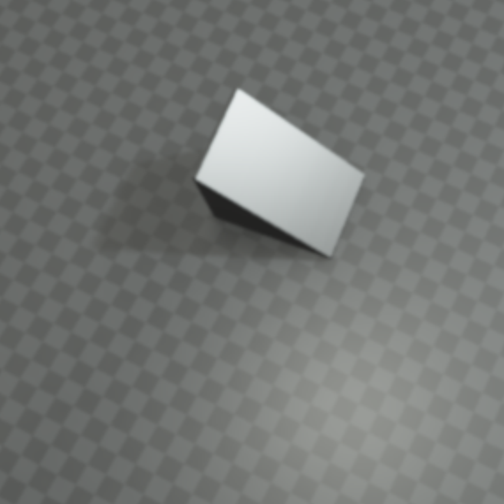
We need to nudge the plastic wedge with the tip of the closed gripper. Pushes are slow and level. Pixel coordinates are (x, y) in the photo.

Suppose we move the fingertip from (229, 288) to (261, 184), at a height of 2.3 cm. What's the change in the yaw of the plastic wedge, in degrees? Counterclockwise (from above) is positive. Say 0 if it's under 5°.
0
